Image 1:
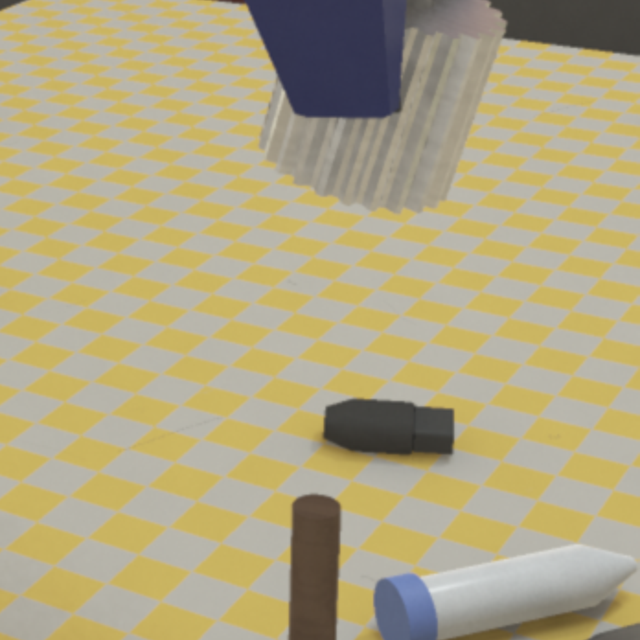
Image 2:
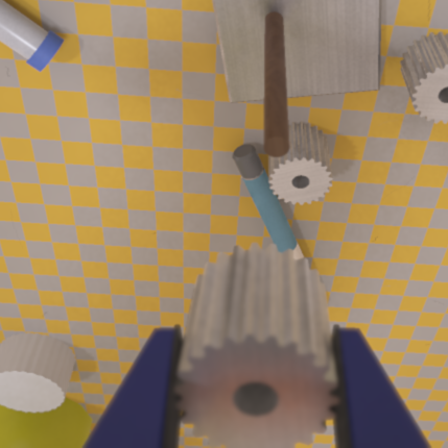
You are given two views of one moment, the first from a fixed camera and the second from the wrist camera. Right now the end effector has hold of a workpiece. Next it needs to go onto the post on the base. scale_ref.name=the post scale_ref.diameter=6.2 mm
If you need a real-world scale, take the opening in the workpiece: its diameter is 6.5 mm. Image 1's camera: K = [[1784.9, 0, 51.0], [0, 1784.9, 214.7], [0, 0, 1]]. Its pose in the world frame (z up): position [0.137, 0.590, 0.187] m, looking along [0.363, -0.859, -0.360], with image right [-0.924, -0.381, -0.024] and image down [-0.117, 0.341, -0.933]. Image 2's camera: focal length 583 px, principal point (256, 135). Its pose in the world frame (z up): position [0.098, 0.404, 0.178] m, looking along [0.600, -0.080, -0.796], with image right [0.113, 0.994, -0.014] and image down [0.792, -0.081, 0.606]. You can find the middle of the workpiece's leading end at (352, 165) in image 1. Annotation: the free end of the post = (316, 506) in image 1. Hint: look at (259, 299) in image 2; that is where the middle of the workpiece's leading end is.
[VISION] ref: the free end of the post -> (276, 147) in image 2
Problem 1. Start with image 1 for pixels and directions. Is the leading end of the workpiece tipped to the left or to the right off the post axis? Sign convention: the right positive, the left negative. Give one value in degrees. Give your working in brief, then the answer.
Leading end at (352, 165)
10 mm back along its center line: (377, 89)
If it were straight, that would be at (356, 84)
The difference has a component of 21.3 px to the right
At about 8.82 px/mm, that's 21.3 / 8.82 = 2.4 mm
Its tail end leans asin(2.4 / 10) = 14° that way, so its leading end points to the left
Final answer: -14

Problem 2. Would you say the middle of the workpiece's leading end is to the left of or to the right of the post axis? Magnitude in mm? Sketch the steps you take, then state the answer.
Leading end at (352, 165), post at (316, 506)
Gap along the axis ≈ 44.3 mm
Pushed straight on, it lands at (339, 496)
Its miss has a component of 22.9 px to the right
Scale that way ≈ 8.06 px/mm
Offset = 22.9 / 8.06 = 2.8 mm
Final answer: Right, 2.8 mm

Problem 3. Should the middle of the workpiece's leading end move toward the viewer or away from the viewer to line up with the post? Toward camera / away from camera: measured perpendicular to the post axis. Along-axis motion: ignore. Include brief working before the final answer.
Image 1: leading end at (352, 165), post at (316, 506)
Image 2: leading end at (259, 299), post at (276, 147)
Let g be the gap along the axis, d the offset away from image 1's camera, and s the offset to the right in image 1
s ≈ 2.8 mm
In image 1 it looks 39.7 mm out along the axis: 0.86 g + 0.5 d = 39.7
In image 2 it looks -3.5 mm across the axis (right is positive): -0.95 d - 0.3 s = -3.5
Solving: g = 44.5 mm, d = 2.8 mm
Final answer: Toward

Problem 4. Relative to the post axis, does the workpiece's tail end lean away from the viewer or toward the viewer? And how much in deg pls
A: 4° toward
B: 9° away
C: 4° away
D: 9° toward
A
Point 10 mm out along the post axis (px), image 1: (319, 435)
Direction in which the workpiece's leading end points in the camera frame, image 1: [-0.20, 0.87, 0.45]
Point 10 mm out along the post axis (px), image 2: (277, 175)
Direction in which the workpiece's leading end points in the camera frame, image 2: [0.03, -0.39, 0.92]
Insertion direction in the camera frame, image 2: [0.01, -0.61, 0.80]
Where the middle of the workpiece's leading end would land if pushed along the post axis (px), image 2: (261, 141)
